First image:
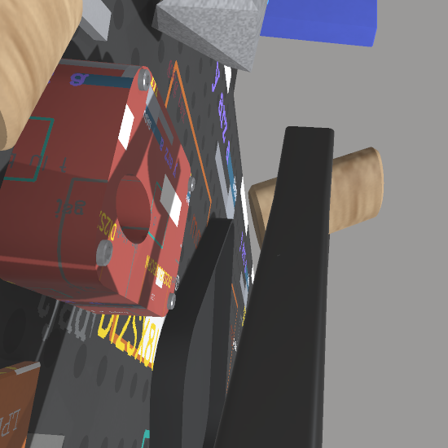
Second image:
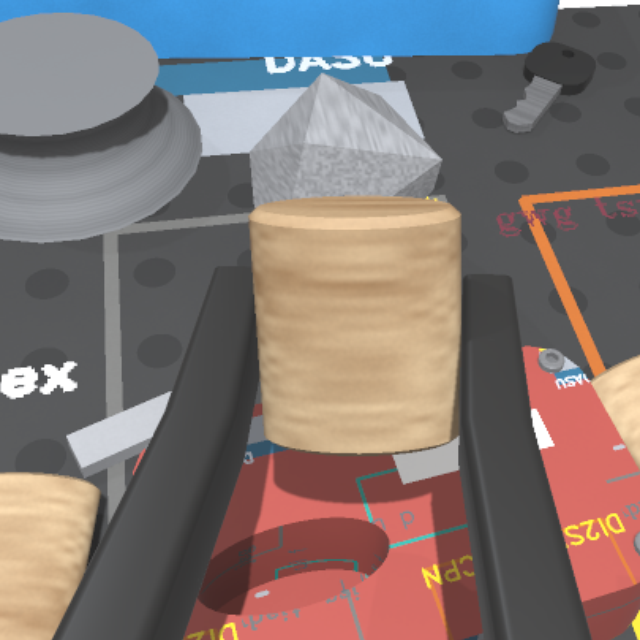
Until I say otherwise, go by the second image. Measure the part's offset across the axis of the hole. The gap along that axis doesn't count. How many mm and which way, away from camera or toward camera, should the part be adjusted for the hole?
4 mm toward the camera.
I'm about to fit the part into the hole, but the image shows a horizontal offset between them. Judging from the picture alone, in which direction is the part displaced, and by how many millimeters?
Right, 9 mm.
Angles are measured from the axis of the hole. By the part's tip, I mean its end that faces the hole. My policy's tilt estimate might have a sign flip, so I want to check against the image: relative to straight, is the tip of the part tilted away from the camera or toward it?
The tip is tilted toward the camera.
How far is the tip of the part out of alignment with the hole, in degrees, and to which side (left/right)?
5 degrees, right
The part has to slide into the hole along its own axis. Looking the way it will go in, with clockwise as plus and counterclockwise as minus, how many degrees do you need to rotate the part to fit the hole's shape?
-21°
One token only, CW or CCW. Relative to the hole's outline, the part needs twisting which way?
CCW
